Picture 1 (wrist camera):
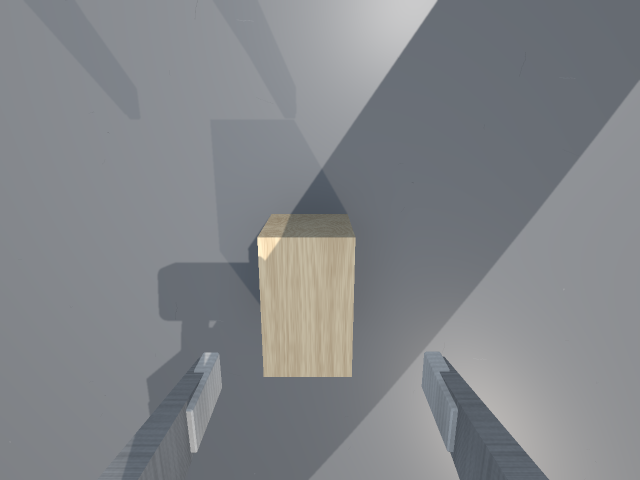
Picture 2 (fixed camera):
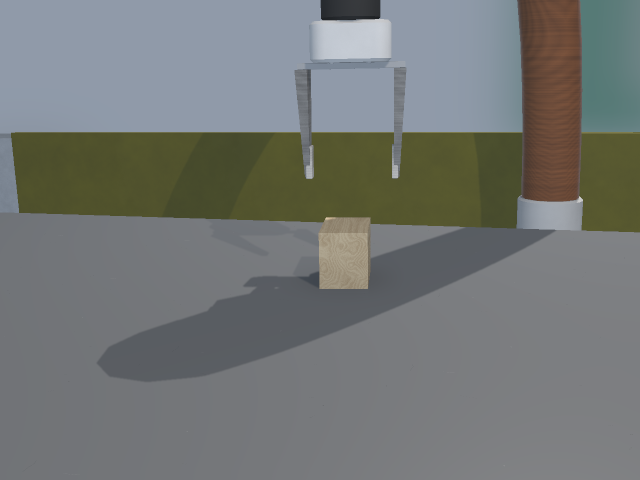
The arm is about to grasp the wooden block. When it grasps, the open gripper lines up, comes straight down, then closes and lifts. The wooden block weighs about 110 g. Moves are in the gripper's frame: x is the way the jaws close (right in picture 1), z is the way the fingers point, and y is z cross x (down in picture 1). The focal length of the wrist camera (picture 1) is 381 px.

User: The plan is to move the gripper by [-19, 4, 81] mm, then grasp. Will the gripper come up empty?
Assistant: No

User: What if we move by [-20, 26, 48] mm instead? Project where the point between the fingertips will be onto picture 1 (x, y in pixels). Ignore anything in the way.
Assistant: [283, 358]

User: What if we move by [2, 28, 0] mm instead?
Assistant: [326, 431]

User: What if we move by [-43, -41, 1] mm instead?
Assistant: [199, 265]

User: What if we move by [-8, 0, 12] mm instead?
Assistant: [300, 352]

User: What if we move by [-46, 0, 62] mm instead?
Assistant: [235, 301]

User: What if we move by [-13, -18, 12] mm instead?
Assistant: [288, 312]

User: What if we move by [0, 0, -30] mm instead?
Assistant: [321, 430]
